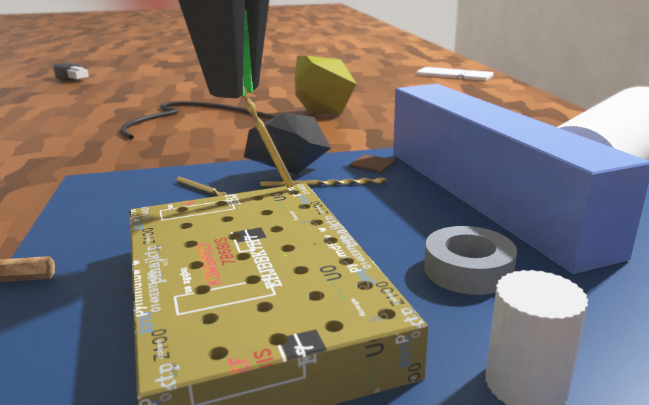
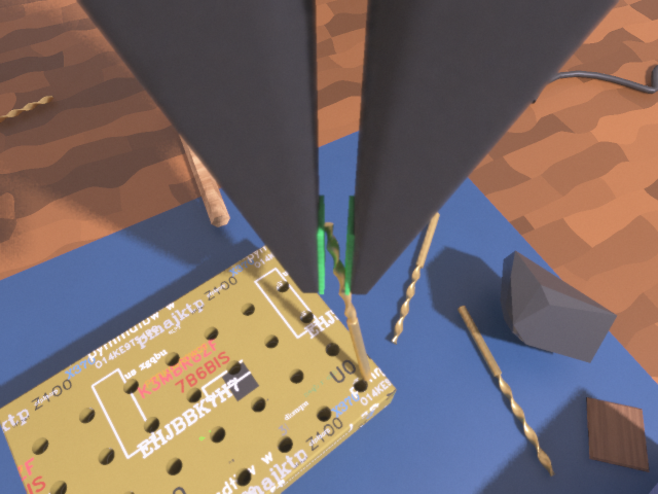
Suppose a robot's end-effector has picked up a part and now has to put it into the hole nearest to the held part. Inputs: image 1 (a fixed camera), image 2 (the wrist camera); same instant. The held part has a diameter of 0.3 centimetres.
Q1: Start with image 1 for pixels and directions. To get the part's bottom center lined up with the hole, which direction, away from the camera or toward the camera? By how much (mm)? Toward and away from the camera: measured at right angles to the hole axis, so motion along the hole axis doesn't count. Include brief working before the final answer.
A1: Image 1: bottom at [290, 186], hole at [293, 192]
Image 2: bottom at [367, 377], hole at [360, 384]
Let g be the gap along the axis, d the offset away from image 1's camera, and s the offset to the right in image 1
s ≈ -1.0 mm
In image 1 it looks 2.4 mm out along the axis: 0.92 g + 0.39 d = 2.4
In image 2 it looks 1.4 mm across the axis (right is positive): 0.8 d + 0.6 s = 1.4
Solving: g = 1.5 mm, d = 2.5 mm
Answer: 2.5 mm toward

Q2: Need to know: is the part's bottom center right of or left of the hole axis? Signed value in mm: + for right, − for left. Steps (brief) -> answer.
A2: Bottom at [290, 186], hole at [293, 192]
Gap along the axis ≈ 1.6 mm
Pushed straight in, it lands at [290, 190]
Its miss has a component of 2.6 px left
Scale that way ≈ 2.64 px/mm
Offset = 2.6 / 2.64 = 1.0 mm
Answer: -1.0

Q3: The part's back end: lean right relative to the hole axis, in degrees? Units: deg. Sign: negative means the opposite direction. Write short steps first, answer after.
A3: Bottom at [290, 186]
30 mm back along its center line: [255, 117]
If it were straight, that would be at [286, 108]
The difference has a component of 31.0 px left
At about 2.82 px/mm, that's 31.0 / 2.82 = 11.0 mm
Its back end leans asin(11.0 / 30) = 22° that way, so its bottom points right
Answer: -22

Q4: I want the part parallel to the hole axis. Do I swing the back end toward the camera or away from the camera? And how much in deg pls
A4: 4 deg away

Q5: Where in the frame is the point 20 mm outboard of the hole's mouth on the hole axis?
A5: [291, 141]

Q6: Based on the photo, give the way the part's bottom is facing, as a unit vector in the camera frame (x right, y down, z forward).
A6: [0.38, 0.80, 0.47]

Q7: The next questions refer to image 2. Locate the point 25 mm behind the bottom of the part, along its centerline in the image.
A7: [352, 323]

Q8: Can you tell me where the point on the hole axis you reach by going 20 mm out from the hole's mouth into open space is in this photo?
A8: [364, 364]

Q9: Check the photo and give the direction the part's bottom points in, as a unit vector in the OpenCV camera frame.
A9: [0.20, 0.75, 0.63]

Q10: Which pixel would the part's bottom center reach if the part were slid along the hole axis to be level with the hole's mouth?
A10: [366, 378]
